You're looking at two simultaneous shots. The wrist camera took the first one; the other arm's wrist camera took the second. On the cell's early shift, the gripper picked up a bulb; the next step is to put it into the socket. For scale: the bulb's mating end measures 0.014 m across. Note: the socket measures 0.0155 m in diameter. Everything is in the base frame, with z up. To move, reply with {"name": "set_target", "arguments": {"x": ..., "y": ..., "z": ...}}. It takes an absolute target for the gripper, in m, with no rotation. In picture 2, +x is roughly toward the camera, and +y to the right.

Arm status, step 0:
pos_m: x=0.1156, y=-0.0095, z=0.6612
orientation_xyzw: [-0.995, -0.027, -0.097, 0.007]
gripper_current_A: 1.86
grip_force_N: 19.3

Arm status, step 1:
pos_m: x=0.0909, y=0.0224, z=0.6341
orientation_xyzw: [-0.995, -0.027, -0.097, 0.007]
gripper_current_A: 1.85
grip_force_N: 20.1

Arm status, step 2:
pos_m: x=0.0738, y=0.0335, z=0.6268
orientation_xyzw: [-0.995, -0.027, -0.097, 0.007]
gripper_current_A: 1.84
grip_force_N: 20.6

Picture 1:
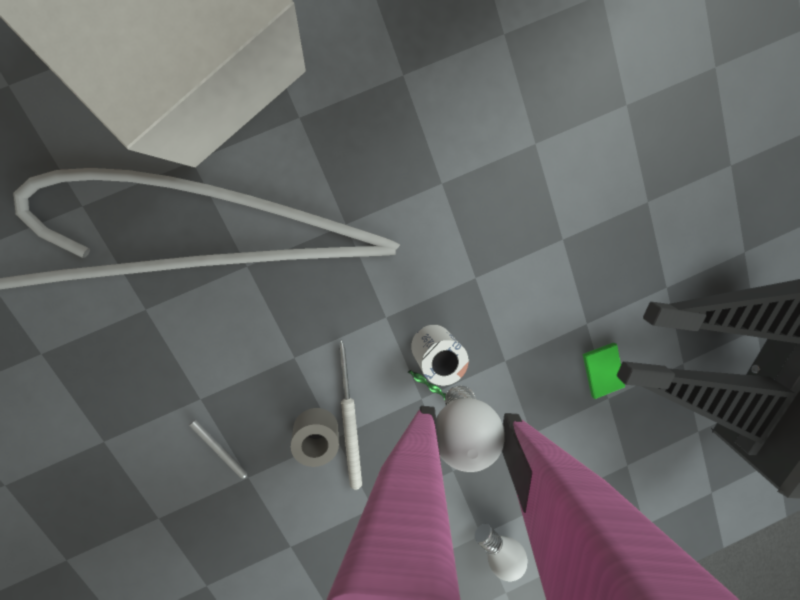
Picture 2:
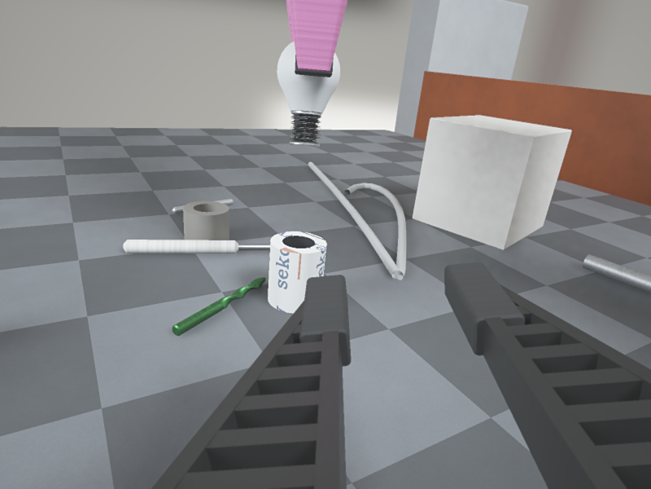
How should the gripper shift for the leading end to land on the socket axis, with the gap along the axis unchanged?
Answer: {"name": "set_target", "arguments": {"x": 0.0789, "y": 0.0341, "z": 0.6268}}
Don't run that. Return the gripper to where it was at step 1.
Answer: {"name": "set_target", "arguments": {"x": 0.0909, "y": 0.0224, "z": 0.6341}}
